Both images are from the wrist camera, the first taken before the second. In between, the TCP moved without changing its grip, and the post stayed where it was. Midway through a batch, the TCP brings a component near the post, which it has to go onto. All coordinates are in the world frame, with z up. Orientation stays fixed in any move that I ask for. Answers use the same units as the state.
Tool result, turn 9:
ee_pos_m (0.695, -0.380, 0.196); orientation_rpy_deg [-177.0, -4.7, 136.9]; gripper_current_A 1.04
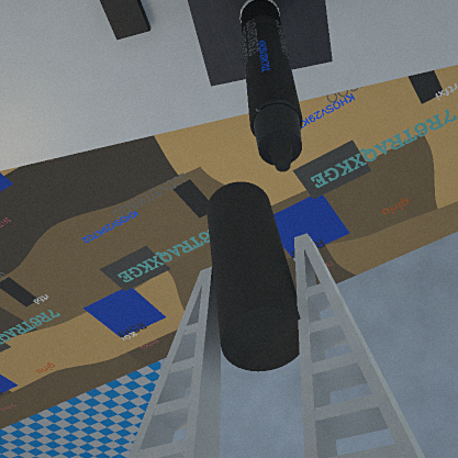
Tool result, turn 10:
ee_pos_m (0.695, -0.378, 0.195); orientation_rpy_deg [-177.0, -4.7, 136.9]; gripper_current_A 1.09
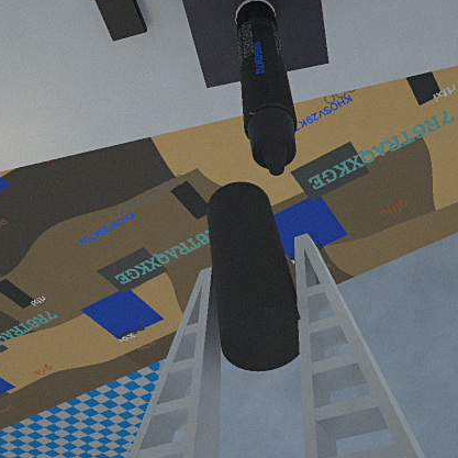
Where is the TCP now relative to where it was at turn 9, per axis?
(0.000, 0.002, -0.001)
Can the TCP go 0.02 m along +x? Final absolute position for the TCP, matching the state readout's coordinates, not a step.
(0.715, -0.378, 0.195)
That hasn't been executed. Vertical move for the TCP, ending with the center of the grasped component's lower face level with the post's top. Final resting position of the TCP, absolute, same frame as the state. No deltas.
(0.695, -0.378, 0.194)
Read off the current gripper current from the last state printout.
1.09 A
